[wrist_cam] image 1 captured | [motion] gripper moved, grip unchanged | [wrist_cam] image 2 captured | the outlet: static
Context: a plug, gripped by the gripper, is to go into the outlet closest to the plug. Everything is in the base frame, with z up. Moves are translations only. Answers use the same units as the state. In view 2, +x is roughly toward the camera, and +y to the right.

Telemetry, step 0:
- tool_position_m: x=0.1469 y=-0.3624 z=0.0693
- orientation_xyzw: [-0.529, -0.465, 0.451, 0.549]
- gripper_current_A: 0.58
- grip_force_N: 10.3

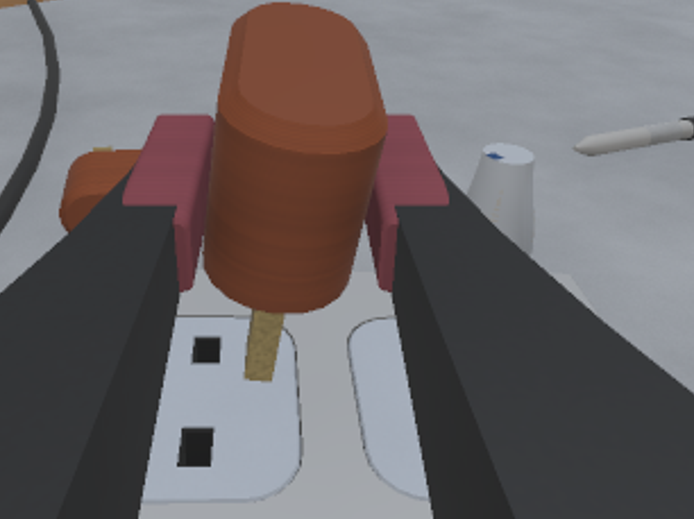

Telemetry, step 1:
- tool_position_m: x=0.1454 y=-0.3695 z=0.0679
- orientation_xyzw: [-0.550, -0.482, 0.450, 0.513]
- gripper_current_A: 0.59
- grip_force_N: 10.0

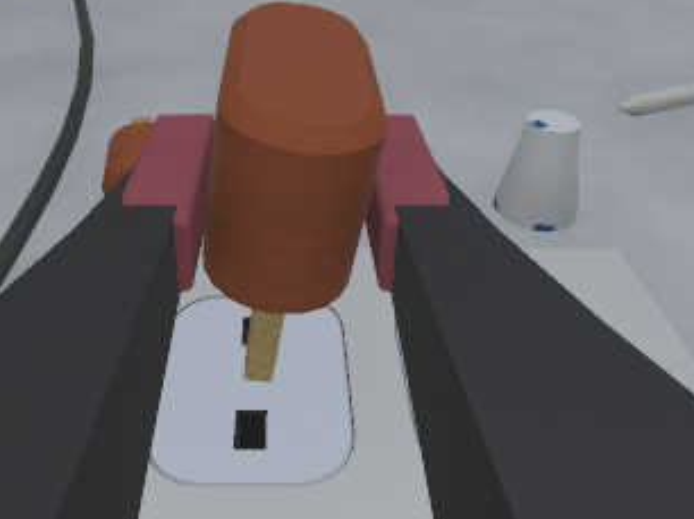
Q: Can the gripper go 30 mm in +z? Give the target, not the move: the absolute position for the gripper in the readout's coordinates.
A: x=0.1454 y=-0.3695 z=0.0979
